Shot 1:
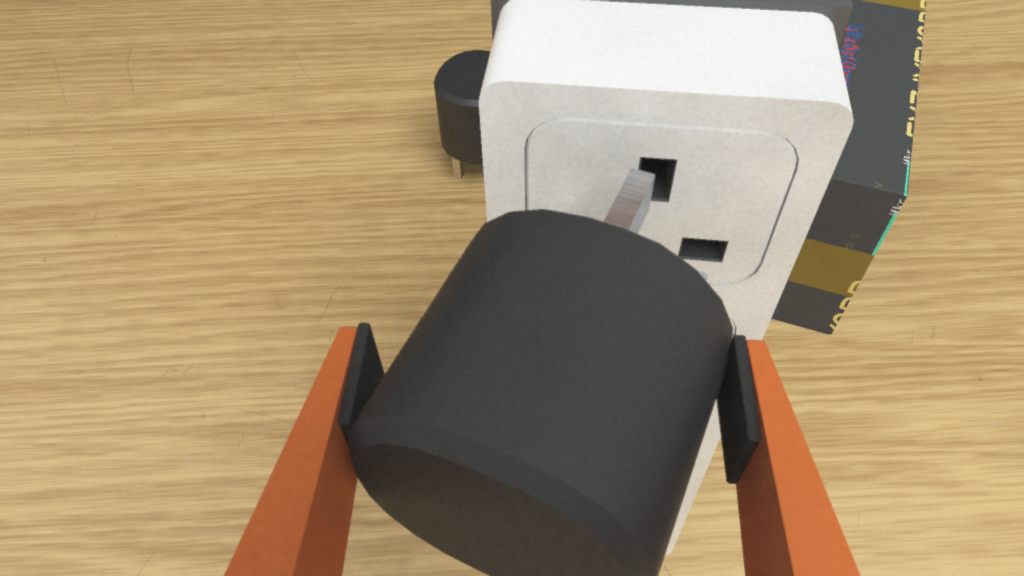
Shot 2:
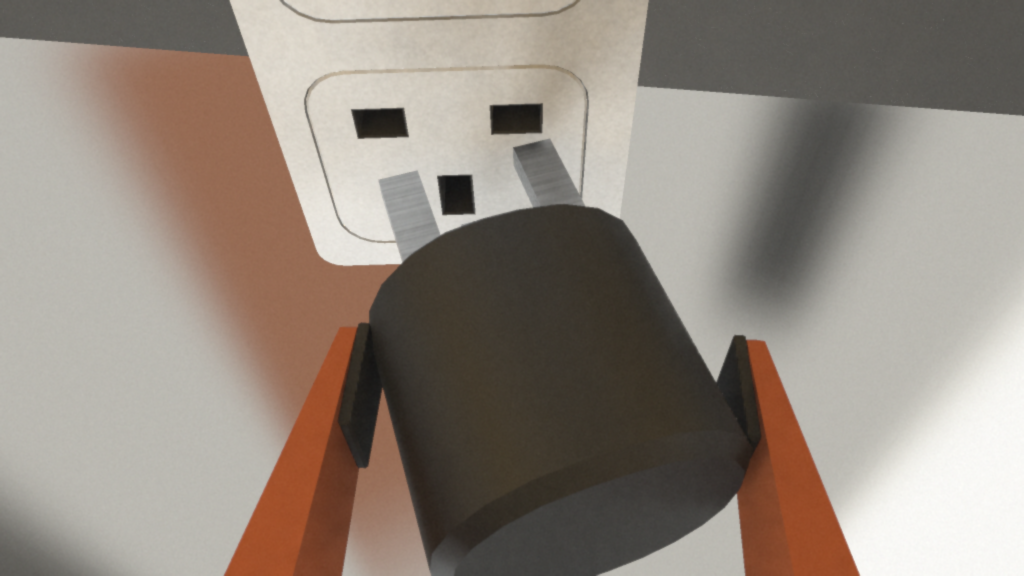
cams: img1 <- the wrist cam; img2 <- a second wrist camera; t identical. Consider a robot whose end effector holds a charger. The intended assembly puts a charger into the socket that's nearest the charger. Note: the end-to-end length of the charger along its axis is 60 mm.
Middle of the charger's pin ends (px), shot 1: [636, 219]
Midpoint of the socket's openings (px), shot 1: [649, 210]
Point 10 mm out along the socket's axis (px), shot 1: [648, 252]
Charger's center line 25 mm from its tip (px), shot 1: [583, 328]
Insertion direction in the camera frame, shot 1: [0.13, -0.79, 0.60]
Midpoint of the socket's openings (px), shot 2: [453, 164]
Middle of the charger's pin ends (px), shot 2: [469, 206]
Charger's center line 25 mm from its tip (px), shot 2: [515, 320]
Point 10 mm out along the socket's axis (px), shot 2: [451, 207]
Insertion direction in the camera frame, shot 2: [-0.02, -0.79, 0.61]
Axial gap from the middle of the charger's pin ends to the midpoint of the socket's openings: 0.006 m
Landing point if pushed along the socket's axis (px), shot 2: [470, 180]
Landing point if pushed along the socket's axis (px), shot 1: [637, 193]
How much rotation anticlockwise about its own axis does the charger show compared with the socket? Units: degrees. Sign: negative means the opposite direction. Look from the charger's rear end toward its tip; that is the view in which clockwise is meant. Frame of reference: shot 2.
0
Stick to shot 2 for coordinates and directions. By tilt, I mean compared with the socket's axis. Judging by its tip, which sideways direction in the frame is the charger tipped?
Left
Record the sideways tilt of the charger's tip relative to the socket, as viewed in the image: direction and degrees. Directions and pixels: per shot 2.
Left, 17°
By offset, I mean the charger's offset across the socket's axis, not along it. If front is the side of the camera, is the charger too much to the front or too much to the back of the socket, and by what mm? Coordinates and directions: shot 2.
Too much to the back, 4 mm.
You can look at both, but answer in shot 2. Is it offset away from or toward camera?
Away
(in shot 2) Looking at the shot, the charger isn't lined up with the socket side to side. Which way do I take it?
Left
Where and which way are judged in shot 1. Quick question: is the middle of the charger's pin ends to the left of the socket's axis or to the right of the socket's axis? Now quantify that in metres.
0.002 m left
